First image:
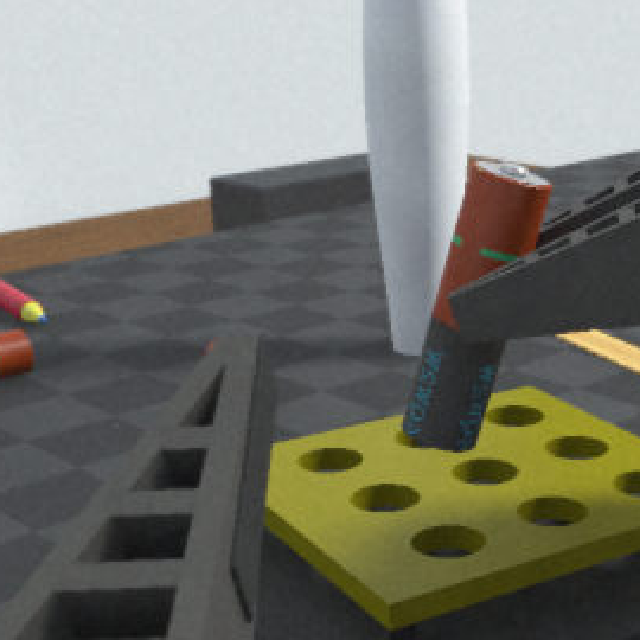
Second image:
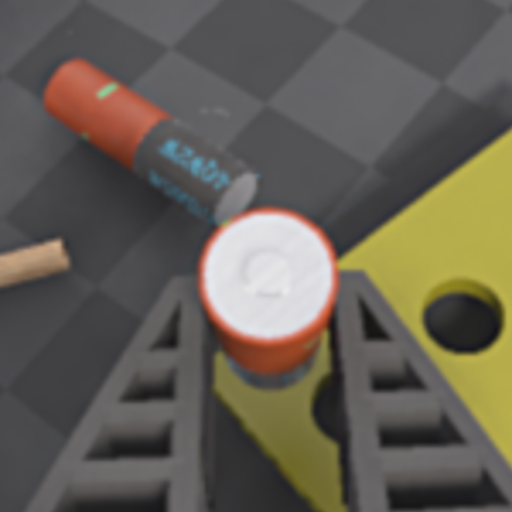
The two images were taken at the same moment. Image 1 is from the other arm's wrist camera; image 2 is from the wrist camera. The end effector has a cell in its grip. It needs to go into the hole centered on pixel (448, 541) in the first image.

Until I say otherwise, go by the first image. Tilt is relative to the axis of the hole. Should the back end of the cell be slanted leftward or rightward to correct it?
It should be slanted leftward.

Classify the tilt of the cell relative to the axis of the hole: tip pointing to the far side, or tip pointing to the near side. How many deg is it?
0°

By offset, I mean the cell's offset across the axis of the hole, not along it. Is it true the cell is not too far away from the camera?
Yes

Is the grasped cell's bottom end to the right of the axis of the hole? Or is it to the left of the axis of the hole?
left

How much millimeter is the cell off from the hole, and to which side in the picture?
1.6 mm to the left

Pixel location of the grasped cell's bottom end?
[438, 436]

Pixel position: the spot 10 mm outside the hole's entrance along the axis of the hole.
[447, 495]

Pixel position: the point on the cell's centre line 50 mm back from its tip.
[512, 173]

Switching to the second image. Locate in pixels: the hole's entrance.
[354, 405]

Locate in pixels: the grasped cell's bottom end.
[271, 343]

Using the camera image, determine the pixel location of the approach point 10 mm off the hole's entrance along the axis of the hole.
[355, 383]

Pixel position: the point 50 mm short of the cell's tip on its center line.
[268, 275]

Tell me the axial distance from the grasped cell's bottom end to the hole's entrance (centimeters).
2.76 cm

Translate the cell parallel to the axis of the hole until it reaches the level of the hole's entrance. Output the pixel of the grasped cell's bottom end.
[279, 407]

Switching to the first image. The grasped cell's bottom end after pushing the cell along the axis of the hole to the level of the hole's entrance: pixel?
[440, 570]
